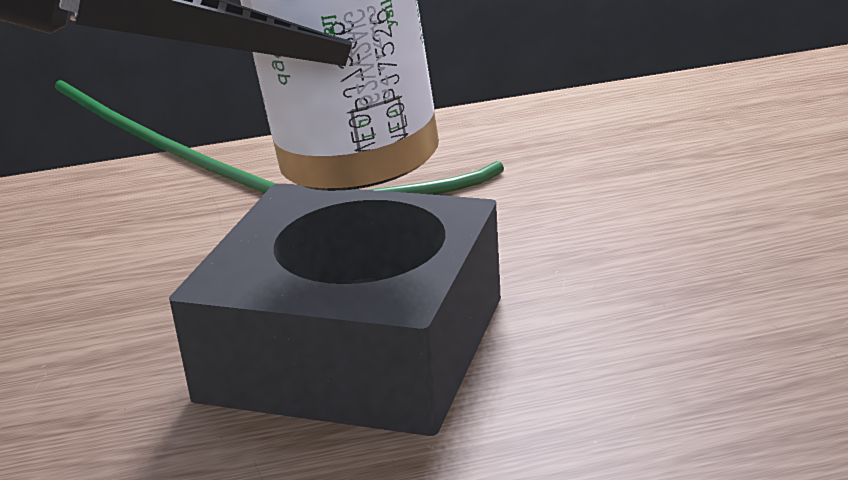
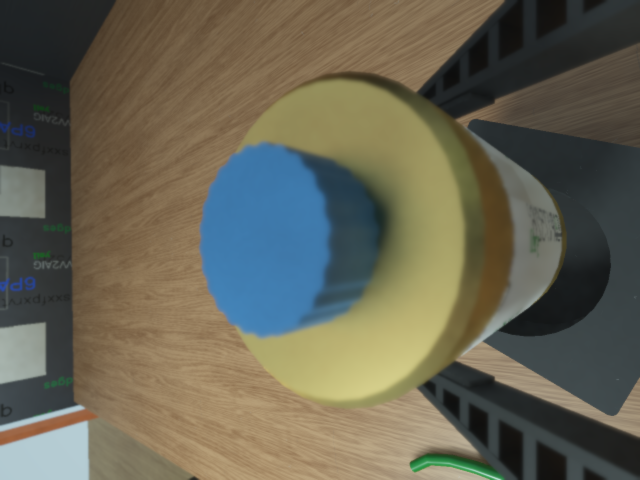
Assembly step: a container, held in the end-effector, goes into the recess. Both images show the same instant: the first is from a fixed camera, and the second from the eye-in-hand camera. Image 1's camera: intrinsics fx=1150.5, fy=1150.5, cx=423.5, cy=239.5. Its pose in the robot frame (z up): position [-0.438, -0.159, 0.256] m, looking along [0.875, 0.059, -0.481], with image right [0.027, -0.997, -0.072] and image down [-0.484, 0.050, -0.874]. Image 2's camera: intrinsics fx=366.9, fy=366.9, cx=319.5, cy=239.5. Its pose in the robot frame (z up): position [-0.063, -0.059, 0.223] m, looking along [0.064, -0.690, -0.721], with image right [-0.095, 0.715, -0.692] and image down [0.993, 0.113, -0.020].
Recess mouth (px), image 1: (359, 239)
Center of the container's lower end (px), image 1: (359, 156)
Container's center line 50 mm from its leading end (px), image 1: (334, 24)
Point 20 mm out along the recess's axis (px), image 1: (354, 192)
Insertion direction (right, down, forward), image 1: [0.07, 0.87, 0.48]
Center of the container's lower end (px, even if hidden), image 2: (473, 239)
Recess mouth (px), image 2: (515, 260)
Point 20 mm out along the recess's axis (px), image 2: (500, 260)
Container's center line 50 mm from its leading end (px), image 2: (415, 239)
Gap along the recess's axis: 38 mm
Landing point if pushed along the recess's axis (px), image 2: (506, 241)
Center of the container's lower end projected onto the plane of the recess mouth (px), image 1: (369, 248)
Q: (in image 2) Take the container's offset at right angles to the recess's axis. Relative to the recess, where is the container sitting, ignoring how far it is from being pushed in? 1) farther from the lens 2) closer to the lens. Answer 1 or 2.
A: 1
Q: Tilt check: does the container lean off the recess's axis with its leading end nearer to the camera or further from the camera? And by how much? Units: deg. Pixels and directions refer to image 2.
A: Further, 4.3°
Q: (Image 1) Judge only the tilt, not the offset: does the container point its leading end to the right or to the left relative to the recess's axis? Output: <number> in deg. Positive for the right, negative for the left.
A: 4.3
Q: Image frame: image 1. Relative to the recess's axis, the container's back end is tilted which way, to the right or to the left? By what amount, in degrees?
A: Left, 4.3°
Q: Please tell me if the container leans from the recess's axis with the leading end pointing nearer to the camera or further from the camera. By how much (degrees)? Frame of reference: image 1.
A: Nearer, 1.2°
